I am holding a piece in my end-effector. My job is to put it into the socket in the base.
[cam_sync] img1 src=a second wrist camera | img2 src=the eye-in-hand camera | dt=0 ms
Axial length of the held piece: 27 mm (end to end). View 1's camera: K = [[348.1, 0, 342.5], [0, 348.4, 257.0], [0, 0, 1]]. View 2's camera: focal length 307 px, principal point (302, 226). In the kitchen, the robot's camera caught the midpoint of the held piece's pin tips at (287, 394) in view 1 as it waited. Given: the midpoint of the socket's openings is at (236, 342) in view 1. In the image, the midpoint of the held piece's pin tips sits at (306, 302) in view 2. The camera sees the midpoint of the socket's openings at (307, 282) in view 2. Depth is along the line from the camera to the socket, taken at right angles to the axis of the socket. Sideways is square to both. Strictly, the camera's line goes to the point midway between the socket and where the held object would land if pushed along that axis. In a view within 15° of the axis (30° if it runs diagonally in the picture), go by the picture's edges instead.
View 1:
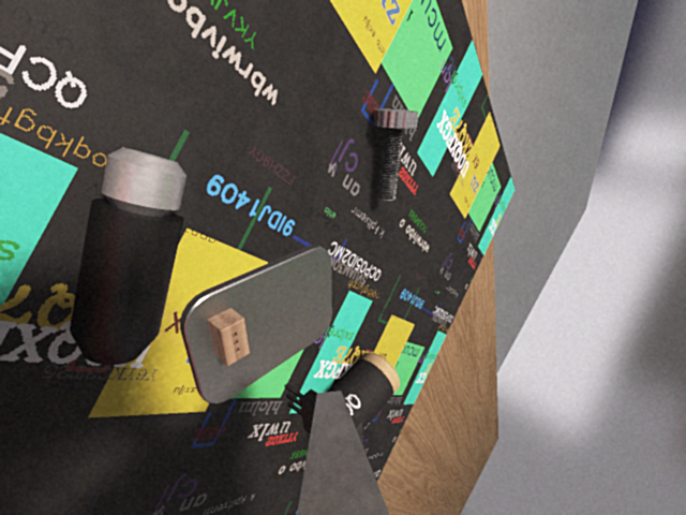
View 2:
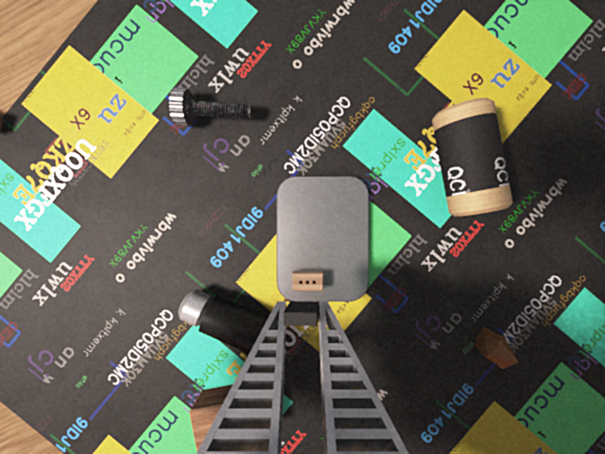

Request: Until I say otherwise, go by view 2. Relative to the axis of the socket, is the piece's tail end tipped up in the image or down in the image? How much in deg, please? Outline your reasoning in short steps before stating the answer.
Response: Leading end at (306, 302)
20 mm back along its center line: (301, 314)
If it were straight, that would be at (306, 317)
The difference has a component of 2.7 px up in the image
At about 2.77 px/mm, that's 2.7 / 2.77 = 1.0 mm
Its tail end leans asin(1.0 / 20) = 3° that way, so its leading end points down in the image
=> 3° up
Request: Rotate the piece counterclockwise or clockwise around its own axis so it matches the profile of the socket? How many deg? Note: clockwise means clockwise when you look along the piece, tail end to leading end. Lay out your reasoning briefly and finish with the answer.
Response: Across its leading end, its midline runs from (296, 302) to (315, 302)
Matched to the socket, that would run from (296, 302) to (315, 302)
So it's rolled about 0°
=> 0°
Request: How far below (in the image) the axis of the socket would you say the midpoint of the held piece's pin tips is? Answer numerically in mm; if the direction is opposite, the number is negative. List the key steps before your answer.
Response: Leading end at (306, 302), socket at (307, 282)
Gap along the axis ≈ 31.5 mm
Pushed straight in, it lands at (305, 286)
Its miss has a component of 4.4 px down in the image
Scale that way ≈ 1.89 px/mm
Offset = 4.4 / 1.89 = 2.3 mm
=> 2.3
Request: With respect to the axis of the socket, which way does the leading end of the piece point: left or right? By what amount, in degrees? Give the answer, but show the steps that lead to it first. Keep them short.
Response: Leading end at (306, 302)
20 mm back along its center line: (301, 314)
If it were straight, that would be at (306, 317)
The difference has a component of 4.9 px left
At about 2.79 px/mm, that's 4.9 / 2.79 = 1.8 mm
Its tail end leans asin(1.8 / 20) = 5° that way, so its leading end points right
=> 5° right
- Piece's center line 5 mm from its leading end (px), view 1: (298, 402)
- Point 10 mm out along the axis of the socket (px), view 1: (252, 357)
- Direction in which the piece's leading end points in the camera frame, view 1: [-0.76, -0.23, 0.61]
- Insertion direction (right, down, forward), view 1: [-0.73, -0.33, 0.60]
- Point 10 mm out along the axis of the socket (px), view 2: (308, 286)
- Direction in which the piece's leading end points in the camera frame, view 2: [0.09, 0.03, 1.00]
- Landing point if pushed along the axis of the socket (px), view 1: (230, 343)
